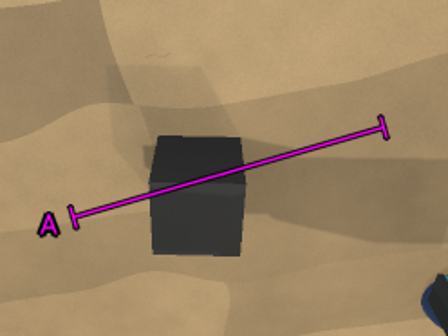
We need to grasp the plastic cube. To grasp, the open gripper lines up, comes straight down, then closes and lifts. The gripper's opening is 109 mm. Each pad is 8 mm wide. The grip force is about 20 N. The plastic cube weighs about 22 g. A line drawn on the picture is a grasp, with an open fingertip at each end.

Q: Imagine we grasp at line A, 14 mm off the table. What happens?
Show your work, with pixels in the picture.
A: Open fingertips: (73, 217) and (383, 127)
Way in: clear.
The fingers overlap it by 15 mm from their tips.
Width at the pads: 33 mm
Once gripped, the pads press on it about 10° from head-on.
Weight: about 22 g
Center of mass: (197, 194), 5 mm horizontally from the middle of where it's gripped
The pads can hold that.
Answer: It's held firmly, and lifts cleanly.
